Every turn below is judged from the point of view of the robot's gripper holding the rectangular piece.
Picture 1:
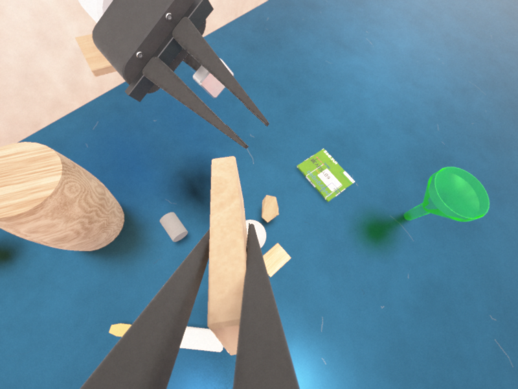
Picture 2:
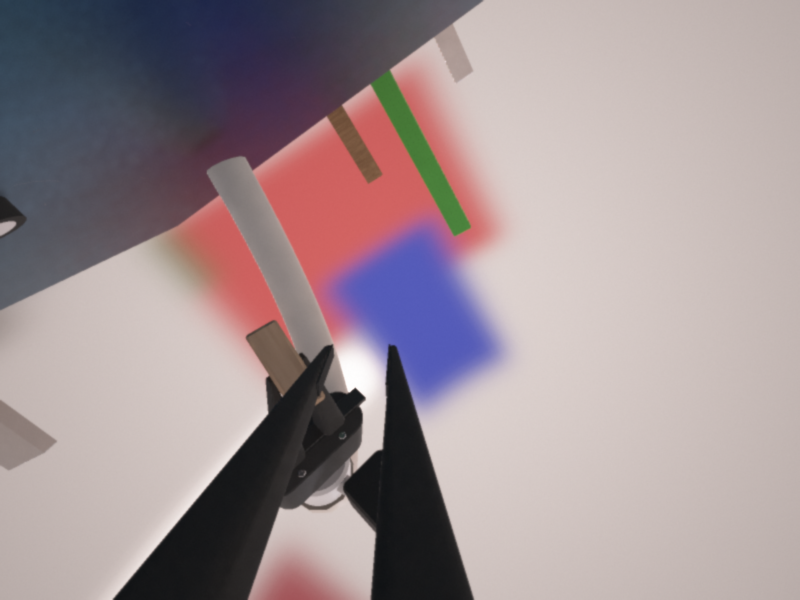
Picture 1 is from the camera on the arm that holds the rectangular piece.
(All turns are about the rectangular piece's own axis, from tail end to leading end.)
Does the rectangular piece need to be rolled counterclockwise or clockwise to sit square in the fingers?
clockwise
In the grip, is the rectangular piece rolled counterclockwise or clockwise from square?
counterclockwise
